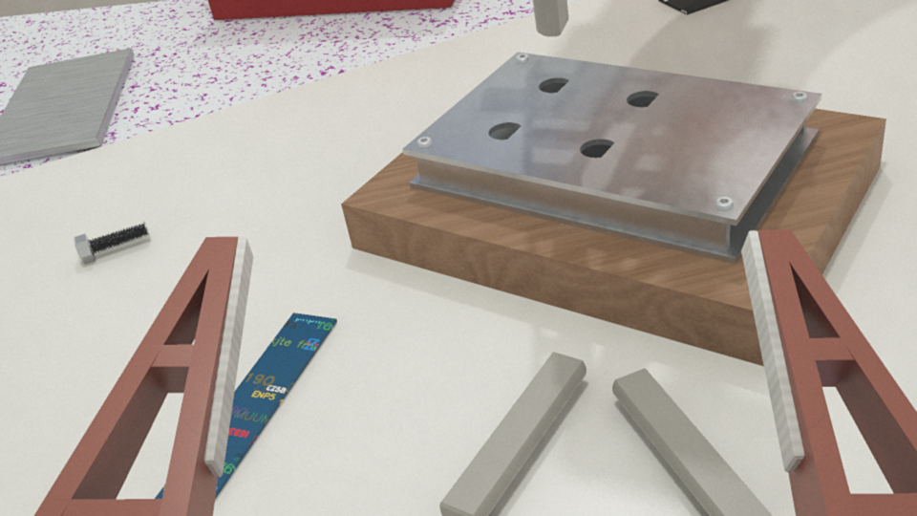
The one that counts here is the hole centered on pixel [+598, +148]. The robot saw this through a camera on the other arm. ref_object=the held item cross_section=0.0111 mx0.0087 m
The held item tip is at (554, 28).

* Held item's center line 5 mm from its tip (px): (553, 13)
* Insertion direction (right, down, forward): [0.14, 0.80, 0.58]
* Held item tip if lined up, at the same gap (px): (590, 35)
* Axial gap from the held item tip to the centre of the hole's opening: 3.81 cm
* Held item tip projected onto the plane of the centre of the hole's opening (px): (565, 139)
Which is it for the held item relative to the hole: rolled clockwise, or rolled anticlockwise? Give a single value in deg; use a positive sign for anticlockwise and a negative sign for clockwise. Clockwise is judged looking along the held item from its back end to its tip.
+12
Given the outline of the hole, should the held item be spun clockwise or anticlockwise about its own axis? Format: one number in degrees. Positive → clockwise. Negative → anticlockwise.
+12
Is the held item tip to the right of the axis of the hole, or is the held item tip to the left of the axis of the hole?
Left
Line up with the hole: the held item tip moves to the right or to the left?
Right
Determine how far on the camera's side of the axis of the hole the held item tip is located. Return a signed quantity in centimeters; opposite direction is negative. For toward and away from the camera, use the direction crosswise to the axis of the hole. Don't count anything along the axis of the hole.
-0.74
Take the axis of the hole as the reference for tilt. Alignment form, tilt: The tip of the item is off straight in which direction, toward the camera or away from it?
The tip is off straight by 6° away from the camera.
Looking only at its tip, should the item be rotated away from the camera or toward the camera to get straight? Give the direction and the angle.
Toward the camera, 6°
